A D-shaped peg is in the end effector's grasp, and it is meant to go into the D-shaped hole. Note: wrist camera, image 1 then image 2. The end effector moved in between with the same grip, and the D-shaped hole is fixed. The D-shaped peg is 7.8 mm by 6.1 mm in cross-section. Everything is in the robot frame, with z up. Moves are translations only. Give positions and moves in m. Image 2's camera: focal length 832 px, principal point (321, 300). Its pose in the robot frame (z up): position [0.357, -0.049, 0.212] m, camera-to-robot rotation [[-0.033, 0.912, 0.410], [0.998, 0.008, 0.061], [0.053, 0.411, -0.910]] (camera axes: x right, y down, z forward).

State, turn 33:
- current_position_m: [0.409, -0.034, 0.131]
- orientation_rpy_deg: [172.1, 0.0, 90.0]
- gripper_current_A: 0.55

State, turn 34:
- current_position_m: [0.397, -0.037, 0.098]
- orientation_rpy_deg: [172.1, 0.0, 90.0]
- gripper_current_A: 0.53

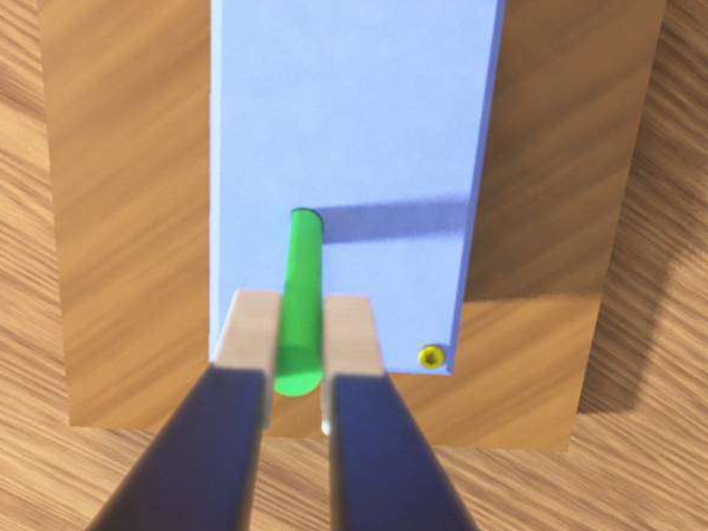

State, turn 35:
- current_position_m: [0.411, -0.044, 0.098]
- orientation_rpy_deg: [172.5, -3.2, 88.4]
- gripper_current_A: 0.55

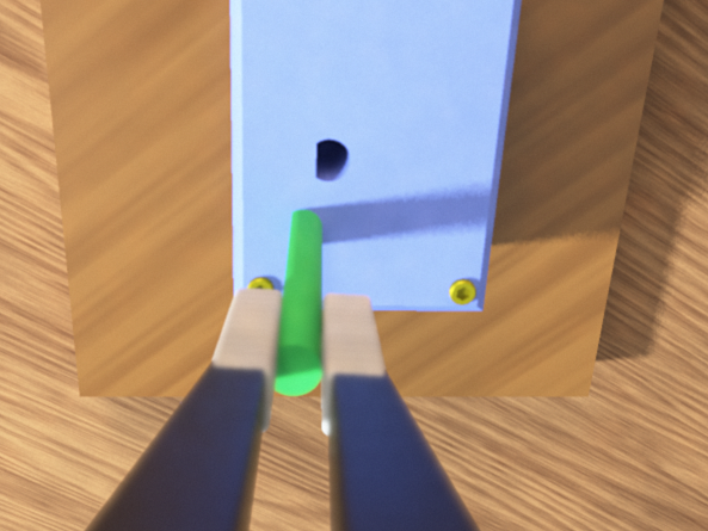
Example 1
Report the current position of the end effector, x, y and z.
[0.411, -0.044, 0.098]

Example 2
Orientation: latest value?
[172.5, -3.2, 88.4]
